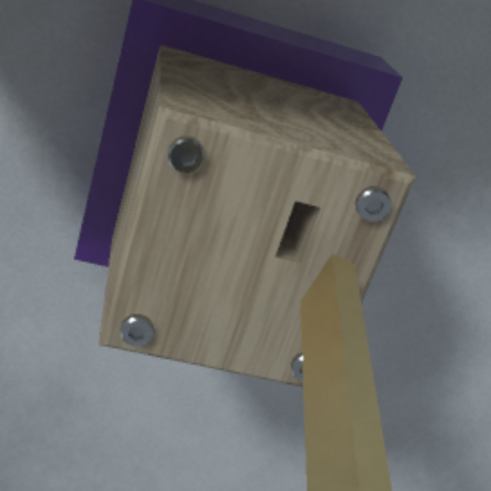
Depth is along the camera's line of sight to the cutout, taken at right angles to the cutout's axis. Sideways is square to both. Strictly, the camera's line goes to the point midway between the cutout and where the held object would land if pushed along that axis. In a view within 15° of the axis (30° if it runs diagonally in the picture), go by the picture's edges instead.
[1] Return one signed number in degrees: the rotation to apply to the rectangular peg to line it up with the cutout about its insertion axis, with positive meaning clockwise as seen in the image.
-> -10
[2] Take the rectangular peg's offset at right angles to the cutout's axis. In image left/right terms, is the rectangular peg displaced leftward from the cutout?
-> No
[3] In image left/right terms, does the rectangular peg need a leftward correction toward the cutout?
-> Yes
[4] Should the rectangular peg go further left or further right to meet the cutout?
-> left
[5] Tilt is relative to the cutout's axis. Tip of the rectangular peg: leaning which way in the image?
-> Right
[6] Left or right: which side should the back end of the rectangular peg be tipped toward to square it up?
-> Right
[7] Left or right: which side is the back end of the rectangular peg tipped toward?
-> Left
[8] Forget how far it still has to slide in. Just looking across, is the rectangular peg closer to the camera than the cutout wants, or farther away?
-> farther away
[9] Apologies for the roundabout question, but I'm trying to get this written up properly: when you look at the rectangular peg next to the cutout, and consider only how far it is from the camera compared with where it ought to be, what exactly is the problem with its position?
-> It's too far from the camera
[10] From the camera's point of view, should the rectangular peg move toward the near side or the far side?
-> Toward the near side.
